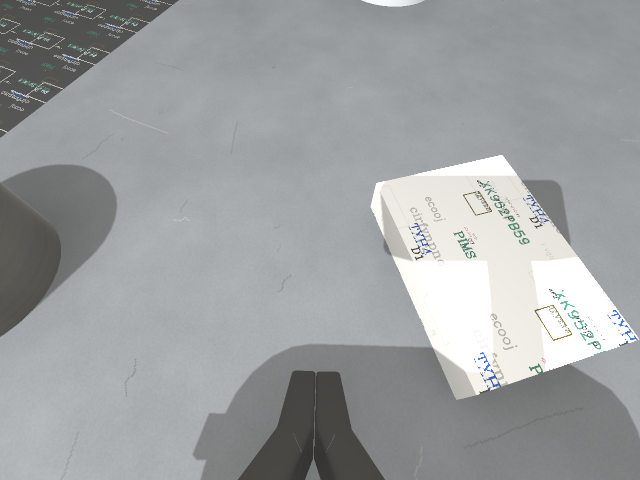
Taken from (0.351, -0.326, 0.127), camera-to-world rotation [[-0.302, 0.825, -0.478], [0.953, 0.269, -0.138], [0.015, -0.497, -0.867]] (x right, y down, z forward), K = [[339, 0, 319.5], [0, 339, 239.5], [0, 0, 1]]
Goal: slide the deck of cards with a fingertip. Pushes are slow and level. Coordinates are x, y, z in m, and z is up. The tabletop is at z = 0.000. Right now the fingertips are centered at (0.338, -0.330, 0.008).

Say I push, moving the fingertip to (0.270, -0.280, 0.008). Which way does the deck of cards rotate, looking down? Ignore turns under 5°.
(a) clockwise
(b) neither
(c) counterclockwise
b

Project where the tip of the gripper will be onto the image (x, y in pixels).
(487, 252)

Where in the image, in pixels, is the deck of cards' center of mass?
(482, 261)

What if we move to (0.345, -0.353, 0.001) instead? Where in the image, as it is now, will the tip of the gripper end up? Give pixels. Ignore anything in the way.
(246, 387)
